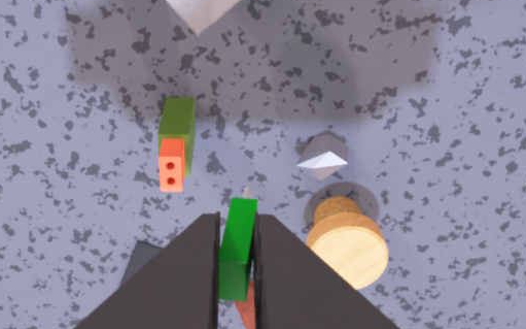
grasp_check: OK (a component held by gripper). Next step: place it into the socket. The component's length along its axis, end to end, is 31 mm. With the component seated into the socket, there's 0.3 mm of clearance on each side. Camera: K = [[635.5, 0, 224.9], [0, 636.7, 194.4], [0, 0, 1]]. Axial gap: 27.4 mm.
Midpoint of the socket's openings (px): (170, 174)
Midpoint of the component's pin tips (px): (248, 198)
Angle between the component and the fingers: 8°
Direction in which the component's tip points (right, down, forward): [0.14, -0.56, 0.81]
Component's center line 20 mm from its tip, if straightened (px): (249, 245)
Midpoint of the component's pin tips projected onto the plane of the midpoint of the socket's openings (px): (246, 149)
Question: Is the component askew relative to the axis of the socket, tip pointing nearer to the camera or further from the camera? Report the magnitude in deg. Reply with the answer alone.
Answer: Nearer, 5°
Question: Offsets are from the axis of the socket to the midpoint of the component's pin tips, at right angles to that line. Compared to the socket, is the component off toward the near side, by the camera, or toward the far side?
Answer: Toward the near side, 10 mm.
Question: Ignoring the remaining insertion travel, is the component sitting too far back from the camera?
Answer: No.
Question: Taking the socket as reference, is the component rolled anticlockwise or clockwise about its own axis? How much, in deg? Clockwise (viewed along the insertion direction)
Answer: 0°
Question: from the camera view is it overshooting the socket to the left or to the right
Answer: to the right
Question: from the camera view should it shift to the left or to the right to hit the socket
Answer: to the left
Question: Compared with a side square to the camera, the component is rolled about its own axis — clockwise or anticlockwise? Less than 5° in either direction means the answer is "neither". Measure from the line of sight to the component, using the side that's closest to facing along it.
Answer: Anticlockwise
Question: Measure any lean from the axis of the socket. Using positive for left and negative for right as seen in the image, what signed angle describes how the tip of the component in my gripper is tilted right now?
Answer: -7°
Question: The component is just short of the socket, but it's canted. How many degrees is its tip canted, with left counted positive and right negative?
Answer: -7°
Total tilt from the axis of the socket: 8°
